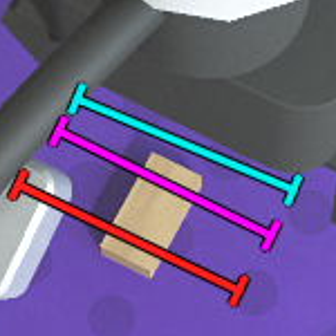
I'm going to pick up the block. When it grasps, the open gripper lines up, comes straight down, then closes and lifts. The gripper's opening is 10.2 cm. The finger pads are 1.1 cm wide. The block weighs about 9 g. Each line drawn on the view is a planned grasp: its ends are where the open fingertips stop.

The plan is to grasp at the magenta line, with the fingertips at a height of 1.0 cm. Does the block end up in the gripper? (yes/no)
yes
